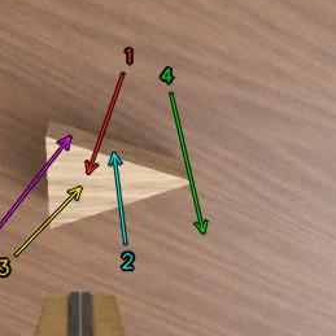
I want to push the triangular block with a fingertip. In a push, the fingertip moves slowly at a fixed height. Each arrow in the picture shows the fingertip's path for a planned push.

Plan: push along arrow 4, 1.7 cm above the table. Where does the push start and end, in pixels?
From (171, 93) to (203, 232)

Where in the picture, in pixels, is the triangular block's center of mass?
(96, 173)

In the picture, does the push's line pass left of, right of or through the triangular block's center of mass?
Right of it

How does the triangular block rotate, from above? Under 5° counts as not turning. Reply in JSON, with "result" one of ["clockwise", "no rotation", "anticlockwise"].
{"result": "clockwise"}
